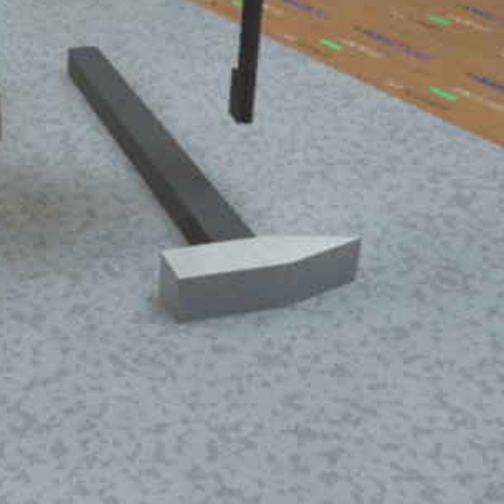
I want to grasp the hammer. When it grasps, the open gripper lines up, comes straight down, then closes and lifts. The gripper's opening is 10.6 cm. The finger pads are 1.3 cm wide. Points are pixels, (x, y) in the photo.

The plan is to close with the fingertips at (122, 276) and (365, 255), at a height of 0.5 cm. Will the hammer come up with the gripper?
Yes.
